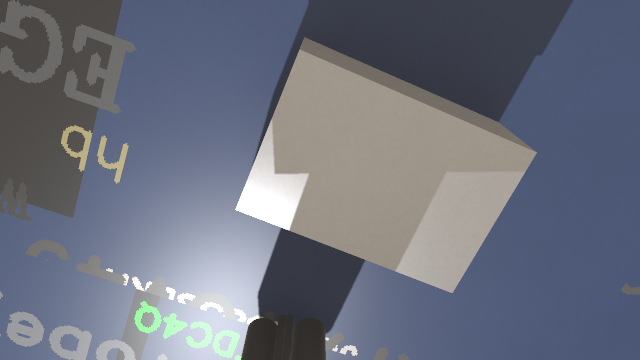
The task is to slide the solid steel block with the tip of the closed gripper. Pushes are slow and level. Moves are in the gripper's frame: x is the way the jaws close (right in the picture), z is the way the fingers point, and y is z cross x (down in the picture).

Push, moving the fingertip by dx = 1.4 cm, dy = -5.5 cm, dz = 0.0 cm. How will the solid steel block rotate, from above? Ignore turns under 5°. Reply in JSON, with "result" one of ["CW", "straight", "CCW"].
{"result": "CW"}
